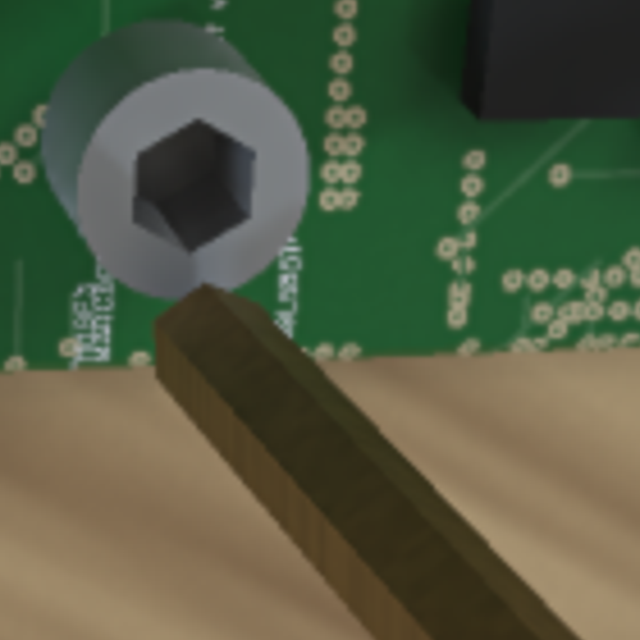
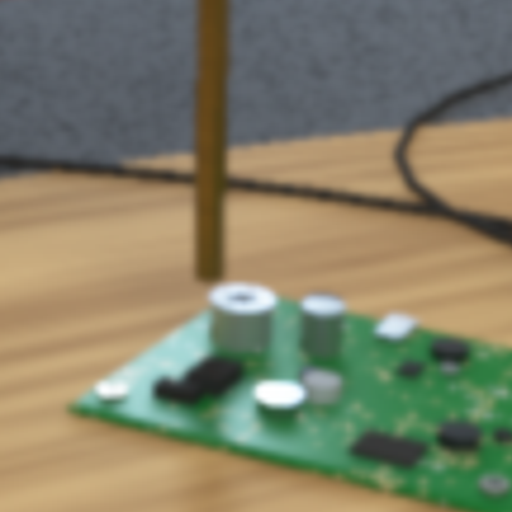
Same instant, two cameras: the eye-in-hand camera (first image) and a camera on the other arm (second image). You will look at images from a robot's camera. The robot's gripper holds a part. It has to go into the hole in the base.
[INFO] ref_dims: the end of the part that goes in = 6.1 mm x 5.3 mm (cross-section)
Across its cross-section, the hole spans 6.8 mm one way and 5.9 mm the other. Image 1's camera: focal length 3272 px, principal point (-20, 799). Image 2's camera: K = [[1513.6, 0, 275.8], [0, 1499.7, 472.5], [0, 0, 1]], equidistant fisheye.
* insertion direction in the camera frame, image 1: [-0.19, -0.48, 0.86]
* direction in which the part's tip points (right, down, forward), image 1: [-0.26, -0.47, 0.84]
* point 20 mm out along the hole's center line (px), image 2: (248, 193)
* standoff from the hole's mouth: 3 mm
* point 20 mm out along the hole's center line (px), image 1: (307, 337)
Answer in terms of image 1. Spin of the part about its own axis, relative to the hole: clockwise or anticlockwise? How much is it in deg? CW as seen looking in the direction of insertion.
6° anticlockwise
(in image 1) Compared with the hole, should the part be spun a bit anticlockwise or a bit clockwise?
clockwise
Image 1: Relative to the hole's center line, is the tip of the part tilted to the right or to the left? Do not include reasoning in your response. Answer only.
left
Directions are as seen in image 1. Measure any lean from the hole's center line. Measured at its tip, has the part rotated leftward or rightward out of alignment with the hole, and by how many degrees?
Leftward, 4°
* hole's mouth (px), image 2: (242, 298)
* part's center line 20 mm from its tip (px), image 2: (210, 176)
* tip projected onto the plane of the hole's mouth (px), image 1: (191, 318)
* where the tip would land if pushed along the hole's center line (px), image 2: (208, 291)
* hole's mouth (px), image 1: (193, 186)
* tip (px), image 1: (204, 338)
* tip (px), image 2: (209, 278)
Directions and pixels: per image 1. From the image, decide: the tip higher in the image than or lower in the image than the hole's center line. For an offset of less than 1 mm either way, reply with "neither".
lower
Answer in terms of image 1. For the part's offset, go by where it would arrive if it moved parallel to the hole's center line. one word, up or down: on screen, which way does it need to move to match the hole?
up
